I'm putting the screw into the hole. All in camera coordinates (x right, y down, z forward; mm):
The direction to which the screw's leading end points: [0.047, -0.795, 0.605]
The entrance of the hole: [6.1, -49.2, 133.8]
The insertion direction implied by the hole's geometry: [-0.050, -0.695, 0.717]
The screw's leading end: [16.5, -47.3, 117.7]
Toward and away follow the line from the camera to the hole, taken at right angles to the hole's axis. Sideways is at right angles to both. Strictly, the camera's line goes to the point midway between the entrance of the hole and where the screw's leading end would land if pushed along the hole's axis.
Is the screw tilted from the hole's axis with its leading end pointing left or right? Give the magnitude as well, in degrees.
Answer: right, 8°
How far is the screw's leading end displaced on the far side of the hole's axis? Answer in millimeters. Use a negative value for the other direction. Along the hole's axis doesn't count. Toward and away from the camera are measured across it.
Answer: -6.3
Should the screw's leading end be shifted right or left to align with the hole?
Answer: left
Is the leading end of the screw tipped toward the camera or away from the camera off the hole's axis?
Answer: toward
